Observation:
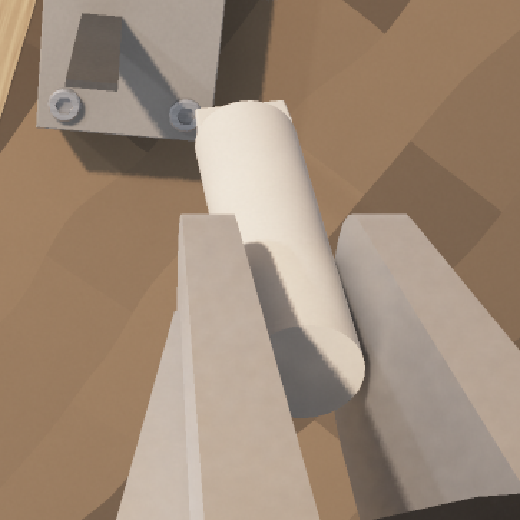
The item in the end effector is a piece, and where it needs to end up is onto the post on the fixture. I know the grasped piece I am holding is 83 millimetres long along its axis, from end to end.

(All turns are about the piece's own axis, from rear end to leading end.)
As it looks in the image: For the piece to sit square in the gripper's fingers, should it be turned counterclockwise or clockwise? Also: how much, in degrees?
Clockwise, 6°
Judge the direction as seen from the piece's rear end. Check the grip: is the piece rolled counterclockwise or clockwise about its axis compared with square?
Counterclockwise
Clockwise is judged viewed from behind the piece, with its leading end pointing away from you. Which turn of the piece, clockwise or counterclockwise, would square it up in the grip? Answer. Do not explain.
Clockwise
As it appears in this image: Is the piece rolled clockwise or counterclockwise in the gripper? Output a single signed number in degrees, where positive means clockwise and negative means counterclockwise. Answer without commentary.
-6
